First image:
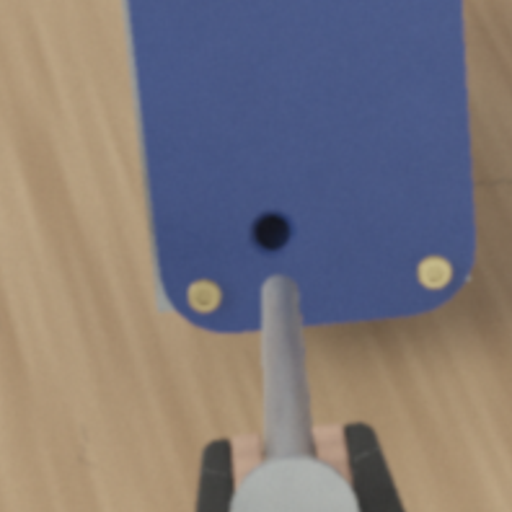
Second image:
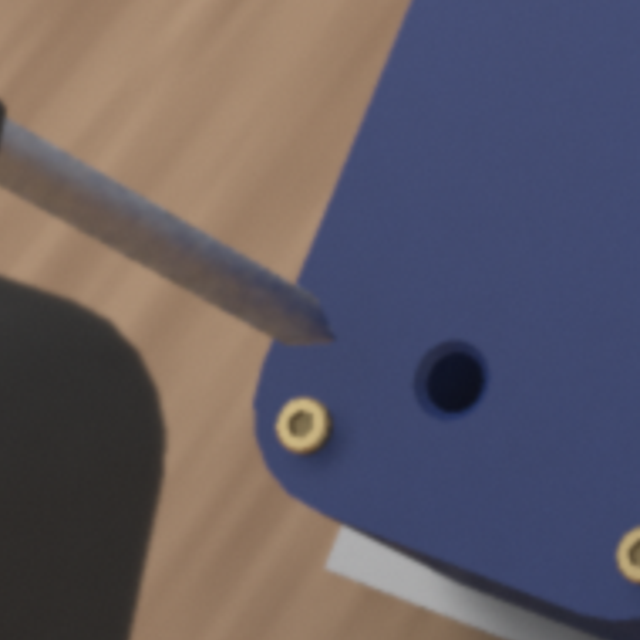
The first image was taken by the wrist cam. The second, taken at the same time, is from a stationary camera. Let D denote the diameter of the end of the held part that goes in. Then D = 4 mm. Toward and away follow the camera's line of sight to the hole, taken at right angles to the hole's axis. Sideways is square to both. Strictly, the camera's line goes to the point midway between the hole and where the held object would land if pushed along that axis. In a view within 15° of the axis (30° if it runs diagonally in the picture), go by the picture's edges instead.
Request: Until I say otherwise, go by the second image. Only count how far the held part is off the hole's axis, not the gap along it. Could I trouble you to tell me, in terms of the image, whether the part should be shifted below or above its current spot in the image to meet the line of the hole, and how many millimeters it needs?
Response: Above, 2 mm
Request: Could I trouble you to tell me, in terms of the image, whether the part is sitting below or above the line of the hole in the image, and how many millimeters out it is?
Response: Below, 2 mm
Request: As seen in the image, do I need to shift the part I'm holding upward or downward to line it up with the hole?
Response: upward
